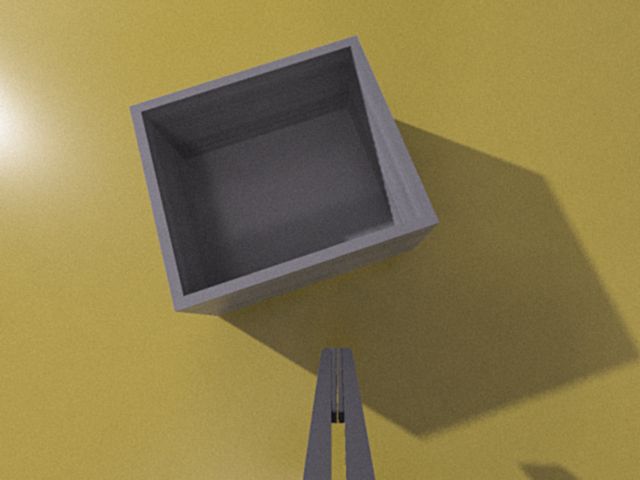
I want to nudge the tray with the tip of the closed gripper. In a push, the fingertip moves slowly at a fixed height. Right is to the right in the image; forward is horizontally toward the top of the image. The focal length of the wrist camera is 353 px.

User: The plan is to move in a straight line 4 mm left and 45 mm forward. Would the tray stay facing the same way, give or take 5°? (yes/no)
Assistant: no

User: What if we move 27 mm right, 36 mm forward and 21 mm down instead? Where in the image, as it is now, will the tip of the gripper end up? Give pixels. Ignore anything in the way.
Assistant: [401, 258]

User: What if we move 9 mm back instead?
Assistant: [336, 381]
